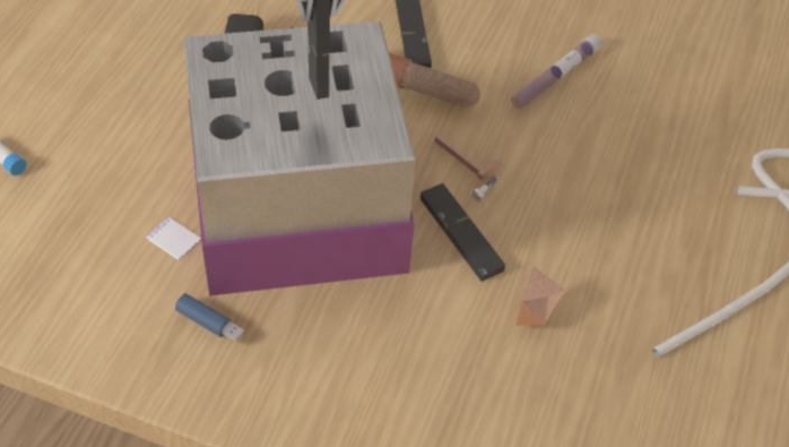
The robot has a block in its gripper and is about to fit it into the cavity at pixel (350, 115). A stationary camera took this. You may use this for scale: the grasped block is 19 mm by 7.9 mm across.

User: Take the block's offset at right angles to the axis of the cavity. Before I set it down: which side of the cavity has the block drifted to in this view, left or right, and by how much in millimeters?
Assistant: Left, 19.5 millimeters

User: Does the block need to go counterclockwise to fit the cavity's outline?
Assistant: No

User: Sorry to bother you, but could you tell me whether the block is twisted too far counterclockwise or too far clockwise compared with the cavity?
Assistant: Counterclockwise

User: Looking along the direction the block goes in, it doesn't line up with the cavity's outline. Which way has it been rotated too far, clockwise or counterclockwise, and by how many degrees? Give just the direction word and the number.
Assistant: counterclockwise 8

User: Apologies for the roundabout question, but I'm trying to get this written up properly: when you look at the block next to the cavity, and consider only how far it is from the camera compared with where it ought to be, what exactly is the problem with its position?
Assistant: It's too far from the camera
